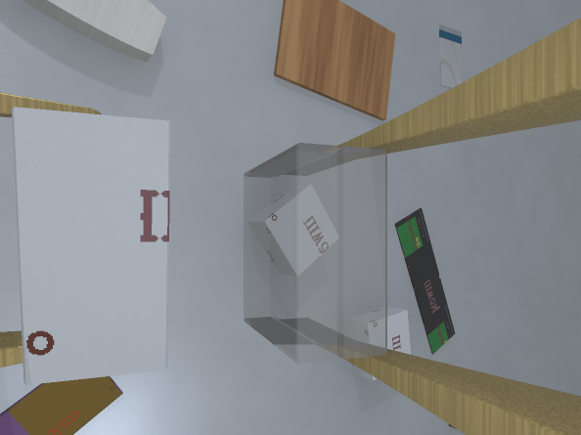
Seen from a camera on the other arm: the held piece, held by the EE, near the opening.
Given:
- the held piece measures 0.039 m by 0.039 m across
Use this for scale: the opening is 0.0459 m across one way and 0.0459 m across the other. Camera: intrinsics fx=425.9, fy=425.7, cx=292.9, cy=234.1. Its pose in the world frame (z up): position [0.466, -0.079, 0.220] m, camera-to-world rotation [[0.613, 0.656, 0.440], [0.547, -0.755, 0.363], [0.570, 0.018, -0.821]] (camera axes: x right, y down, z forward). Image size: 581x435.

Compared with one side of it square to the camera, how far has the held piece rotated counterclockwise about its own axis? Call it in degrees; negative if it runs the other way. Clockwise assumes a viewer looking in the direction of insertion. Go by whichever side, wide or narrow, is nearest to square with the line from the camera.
-9
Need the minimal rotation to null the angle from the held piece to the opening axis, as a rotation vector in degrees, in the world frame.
[0, 0, 0]
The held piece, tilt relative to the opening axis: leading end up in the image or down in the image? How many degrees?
0°
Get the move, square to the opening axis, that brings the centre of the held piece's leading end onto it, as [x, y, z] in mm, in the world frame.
[8.0, -0.1, -23.5]
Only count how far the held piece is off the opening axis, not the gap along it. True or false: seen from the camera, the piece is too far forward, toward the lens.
True
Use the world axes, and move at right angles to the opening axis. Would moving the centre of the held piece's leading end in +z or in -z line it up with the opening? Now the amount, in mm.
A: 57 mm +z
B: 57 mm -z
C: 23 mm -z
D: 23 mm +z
C
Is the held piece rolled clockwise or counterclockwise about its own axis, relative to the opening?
Clockwise
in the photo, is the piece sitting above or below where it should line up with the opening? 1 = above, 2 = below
1
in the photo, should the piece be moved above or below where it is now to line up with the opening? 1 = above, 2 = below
2
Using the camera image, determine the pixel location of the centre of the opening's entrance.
(265, 249)
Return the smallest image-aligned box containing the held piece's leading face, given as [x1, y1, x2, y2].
[156, 121, 171, 369]
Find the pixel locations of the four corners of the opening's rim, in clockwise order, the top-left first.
(244, 176), (295, 150), (295, 356), (244, 318)
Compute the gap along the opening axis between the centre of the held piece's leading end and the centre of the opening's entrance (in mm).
28 mm
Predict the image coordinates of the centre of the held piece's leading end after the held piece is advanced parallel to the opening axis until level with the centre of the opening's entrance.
(297, 231)
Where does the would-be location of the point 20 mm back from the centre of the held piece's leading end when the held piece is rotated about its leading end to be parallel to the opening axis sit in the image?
(45, 230)
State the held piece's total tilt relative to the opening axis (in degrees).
0°
